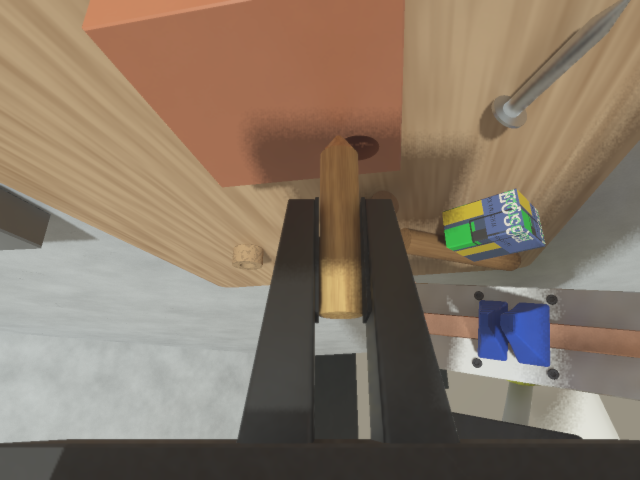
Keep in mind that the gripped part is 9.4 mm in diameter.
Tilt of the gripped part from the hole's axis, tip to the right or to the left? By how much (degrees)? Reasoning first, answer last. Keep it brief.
Tip at [338, 137]
30 mm back along its center line: [339, 248]
If it were straight, that would be at [341, 248]
The difference has a component of 1.5 px to the left
At about 4.43 px/mm, that's 1.5 / 4.43 = 0.3 mm
Its tail end leans asin(0.3 / 30) = 1° that way, so its tip points to the right
Answer: 1° right

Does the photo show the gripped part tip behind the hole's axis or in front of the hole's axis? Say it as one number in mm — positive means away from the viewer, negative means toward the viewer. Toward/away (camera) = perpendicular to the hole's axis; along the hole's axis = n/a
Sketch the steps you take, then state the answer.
Tip at [338, 137], hole at [357, 148]
Gap along the axis ≈ 2.0 mm
Pushed straight in, it lands at [338, 131]
Its miss has a component of 18.6 px toward the viewer
Scale that way ≈ 2.27 px/mm
Offset = 18.6 / 2.27 = 8.2 mm
Answer: -8.2

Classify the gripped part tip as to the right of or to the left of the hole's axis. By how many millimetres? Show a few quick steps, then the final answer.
Tip at [338, 137], hole at [357, 148]
Gap along the axis ≈ 2.0 mm
Pushed straight in, it lands at [338, 131]
Its miss has a component of 18.2 px to the left
Scale that way ≈ 3.77 px/mm
Offset = 18.2 / 3.77 = 4.8 mm
Answer: 4.8 mm left

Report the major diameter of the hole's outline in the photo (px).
43

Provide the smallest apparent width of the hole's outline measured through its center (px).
25

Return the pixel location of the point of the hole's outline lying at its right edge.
[379, 147]

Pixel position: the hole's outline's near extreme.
[357, 135]

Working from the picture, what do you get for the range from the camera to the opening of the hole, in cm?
10.7 cm

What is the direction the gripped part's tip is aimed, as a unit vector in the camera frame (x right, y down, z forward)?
[0.01, -0.93, 0.36]

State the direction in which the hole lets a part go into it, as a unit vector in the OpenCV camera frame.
[0.00, -0.93, 0.36]

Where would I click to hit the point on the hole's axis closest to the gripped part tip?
[357, 154]
